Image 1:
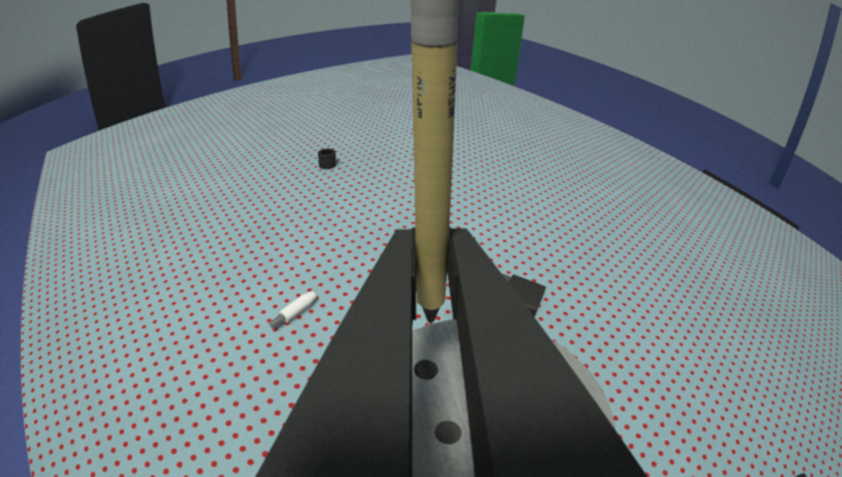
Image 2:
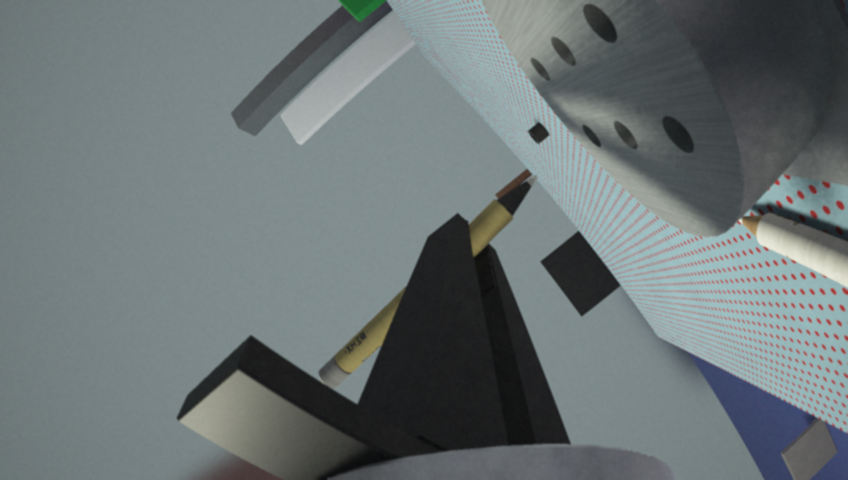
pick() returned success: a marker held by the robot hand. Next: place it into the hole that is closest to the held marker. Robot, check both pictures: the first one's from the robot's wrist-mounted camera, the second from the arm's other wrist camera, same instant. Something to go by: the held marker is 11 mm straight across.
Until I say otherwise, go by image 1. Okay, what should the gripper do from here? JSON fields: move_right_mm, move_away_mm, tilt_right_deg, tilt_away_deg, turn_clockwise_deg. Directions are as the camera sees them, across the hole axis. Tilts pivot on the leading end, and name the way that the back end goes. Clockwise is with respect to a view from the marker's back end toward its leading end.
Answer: {"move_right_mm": 0.3, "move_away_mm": -3.4, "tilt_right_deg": 3, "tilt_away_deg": 6, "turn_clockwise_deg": 0}
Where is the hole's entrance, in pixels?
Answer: [425, 369]
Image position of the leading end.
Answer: [430, 326]
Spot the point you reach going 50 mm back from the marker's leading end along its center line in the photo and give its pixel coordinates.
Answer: [432, 239]
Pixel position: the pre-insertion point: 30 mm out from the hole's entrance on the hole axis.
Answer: [431, 329]
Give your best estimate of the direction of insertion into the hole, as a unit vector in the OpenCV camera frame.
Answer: [-0.06, 0.79, 0.61]
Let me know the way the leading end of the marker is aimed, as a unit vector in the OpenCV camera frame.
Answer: [0.01, 0.73, 0.68]
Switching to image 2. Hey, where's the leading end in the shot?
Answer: [536, 175]
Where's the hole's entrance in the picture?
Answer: [591, 136]
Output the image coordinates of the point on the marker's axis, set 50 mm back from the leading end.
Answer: [449, 262]
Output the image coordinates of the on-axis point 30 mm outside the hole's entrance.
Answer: [535, 181]
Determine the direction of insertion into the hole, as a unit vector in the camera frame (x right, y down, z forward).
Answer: [0.76, -0.62, -0.18]
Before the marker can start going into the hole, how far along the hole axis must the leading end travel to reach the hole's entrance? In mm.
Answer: 27.8 mm
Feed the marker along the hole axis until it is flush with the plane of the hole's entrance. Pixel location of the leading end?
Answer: [587, 134]
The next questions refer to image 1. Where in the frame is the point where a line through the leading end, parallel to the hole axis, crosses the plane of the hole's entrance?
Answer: [426, 363]
